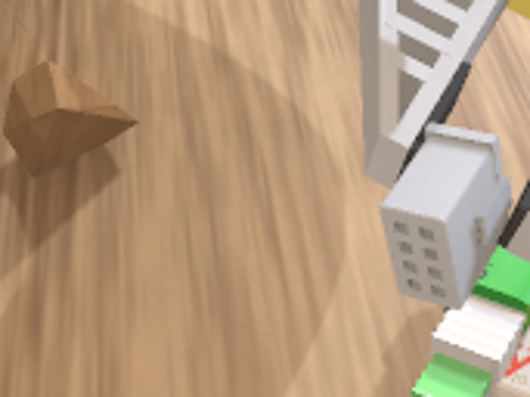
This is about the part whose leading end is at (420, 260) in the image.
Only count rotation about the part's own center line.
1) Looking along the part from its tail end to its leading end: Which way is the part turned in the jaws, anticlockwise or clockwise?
Clockwise
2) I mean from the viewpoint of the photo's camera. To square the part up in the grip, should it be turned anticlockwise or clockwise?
Clockwise
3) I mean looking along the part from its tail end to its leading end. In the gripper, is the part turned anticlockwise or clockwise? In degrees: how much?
26° clockwise
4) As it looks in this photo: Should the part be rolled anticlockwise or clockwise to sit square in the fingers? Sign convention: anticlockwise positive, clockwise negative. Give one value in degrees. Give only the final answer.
-26
